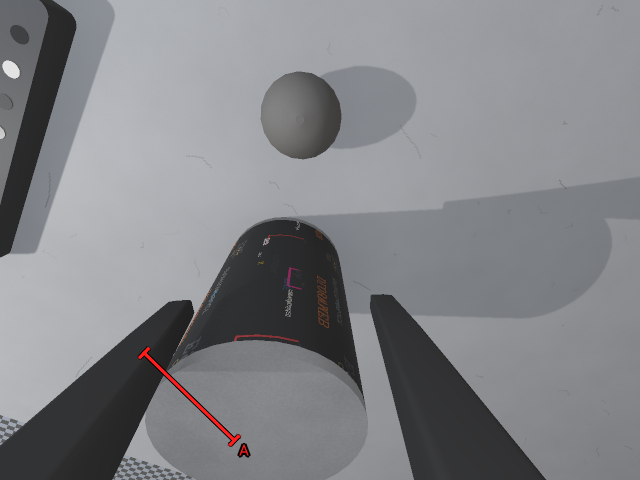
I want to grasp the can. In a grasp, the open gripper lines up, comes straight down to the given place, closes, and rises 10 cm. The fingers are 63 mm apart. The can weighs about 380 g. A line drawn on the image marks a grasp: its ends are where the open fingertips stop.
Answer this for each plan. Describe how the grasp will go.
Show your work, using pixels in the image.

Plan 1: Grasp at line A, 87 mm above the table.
Open fingertips: (144, 353) and (234, 440)
Way in: clear.
The fingers overlap it by 23 mm from their tips.
They meet a corner or a slope.
That's too steep for friction to hold.
Answer: It slips out as the fingers close.
